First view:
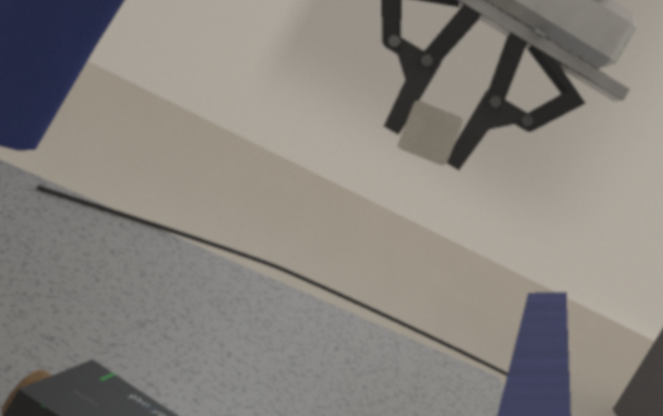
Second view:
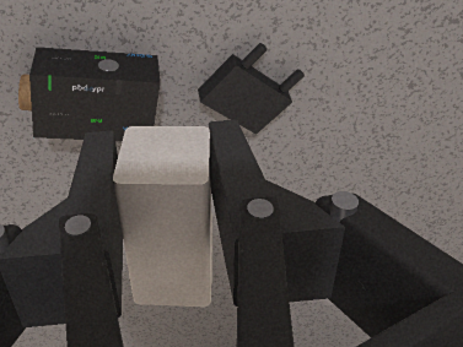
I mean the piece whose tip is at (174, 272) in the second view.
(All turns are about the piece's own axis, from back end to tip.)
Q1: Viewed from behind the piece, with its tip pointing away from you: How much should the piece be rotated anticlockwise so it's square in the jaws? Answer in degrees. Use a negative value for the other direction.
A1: 9
